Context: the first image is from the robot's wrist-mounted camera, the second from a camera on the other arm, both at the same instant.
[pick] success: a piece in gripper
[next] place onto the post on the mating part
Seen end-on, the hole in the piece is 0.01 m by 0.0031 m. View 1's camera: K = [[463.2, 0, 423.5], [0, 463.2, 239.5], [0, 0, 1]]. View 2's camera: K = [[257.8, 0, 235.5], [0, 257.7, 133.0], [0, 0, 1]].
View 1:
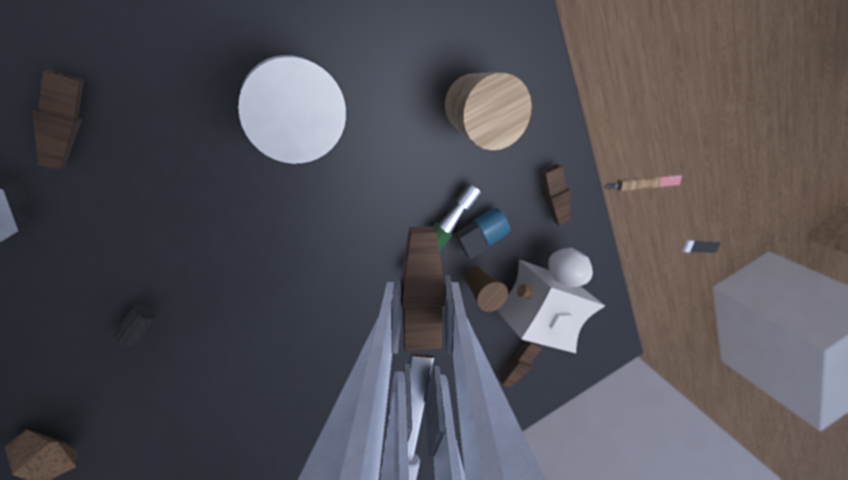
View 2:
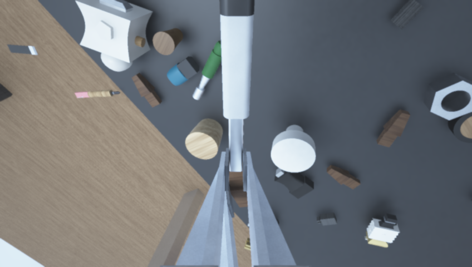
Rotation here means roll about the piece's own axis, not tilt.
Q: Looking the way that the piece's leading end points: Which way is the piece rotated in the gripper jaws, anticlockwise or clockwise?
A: anticlockwise
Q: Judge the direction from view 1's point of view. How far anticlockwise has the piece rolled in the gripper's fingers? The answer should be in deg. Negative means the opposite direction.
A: +7.2
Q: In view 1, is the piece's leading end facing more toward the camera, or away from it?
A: away
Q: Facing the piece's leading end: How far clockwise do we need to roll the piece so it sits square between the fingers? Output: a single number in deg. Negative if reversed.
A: -7.2
